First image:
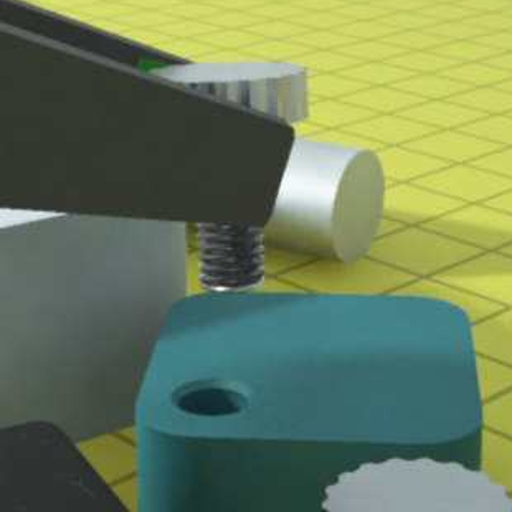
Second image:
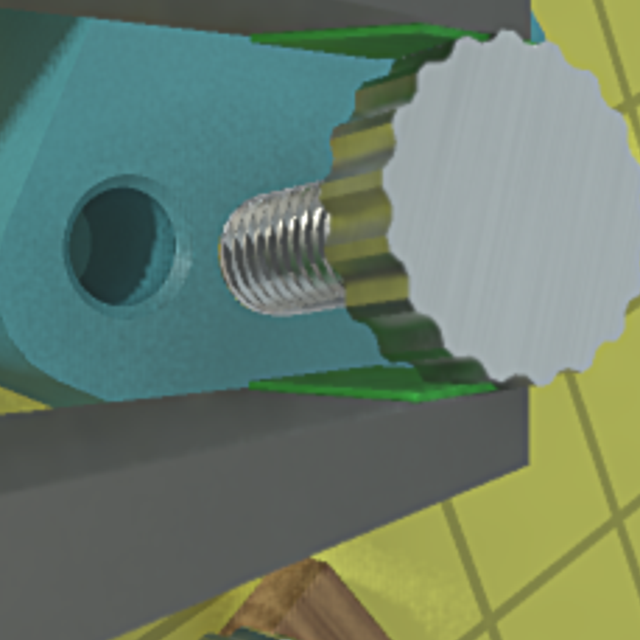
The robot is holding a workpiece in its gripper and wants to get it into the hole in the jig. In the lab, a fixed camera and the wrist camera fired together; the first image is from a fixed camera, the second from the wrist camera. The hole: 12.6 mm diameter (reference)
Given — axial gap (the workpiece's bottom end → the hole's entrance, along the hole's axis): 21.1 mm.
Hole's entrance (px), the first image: (213, 396)
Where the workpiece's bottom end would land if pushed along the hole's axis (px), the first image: (232, 395)
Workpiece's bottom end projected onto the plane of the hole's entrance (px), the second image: (158, 251)
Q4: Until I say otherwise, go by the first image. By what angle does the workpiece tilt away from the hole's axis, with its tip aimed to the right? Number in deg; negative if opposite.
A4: 2
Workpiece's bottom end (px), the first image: (232, 284)
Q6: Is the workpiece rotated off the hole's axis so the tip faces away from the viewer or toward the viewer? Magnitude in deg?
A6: 7° toward
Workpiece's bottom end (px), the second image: (267, 256)
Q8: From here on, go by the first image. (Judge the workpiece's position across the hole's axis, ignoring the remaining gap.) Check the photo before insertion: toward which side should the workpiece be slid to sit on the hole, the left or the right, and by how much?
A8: The left, 3.4 mm
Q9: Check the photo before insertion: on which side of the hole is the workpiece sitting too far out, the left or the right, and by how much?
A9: The right, 3.4 mm
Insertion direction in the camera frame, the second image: [-0.66, 0.00, 0.75]
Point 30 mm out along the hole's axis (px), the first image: (212, 238)
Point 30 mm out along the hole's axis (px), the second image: (290, 252)
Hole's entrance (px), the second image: (129, 247)
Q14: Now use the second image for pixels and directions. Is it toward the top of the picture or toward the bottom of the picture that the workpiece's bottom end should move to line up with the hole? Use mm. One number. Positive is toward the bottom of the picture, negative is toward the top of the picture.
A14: -0.4
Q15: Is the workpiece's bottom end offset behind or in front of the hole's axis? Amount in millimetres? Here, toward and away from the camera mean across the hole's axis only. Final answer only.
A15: 3.4 mm behind
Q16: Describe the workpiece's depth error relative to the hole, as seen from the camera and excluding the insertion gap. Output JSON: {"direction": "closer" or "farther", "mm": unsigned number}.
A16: {"direction": "farther", "mm": 3.4}
